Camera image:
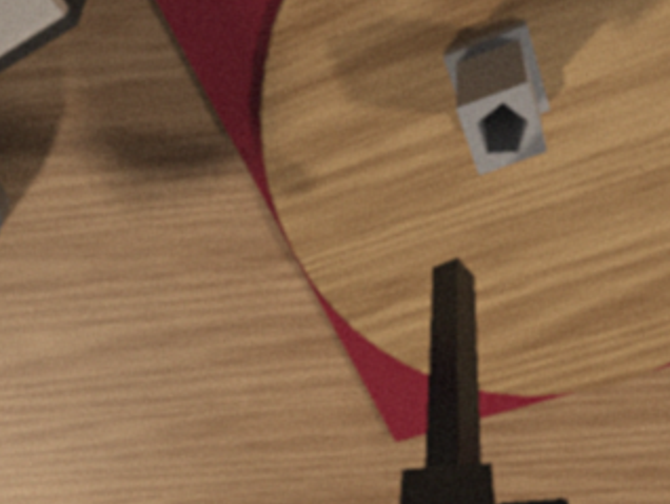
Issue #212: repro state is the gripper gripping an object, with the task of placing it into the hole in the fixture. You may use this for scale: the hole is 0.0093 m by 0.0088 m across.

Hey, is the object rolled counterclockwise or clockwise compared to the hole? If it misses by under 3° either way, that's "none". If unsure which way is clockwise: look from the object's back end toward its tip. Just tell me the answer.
clockwise
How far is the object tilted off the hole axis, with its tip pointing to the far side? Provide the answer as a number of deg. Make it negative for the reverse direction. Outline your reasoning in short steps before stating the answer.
If it were straight, the object would be seen about 30° from end-on
It's seen about 30° from end-on
Its back end leans 30 - 30 = 0°
=> 0
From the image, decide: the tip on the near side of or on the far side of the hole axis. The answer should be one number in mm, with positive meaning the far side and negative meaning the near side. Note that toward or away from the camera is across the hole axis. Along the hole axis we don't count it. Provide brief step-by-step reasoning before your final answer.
Tip at (452, 277), hole at (502, 130)
Gap along the axis ≈ 8.7 mm
Pushed straight in, it lands at (452, 255)
Its miss has a component of 121.9 px to the far side
Scale that way ≈ 5.04 px/mm
Offset = 121.9 / 5.04 = 24.2 mm
=> 24.2
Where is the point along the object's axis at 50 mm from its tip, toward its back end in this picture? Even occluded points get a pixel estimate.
(451, 446)
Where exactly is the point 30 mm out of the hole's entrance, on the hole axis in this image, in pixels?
(510, 204)
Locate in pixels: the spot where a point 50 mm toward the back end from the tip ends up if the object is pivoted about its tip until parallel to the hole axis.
(451, 446)
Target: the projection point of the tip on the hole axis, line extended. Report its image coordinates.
(504, 149)
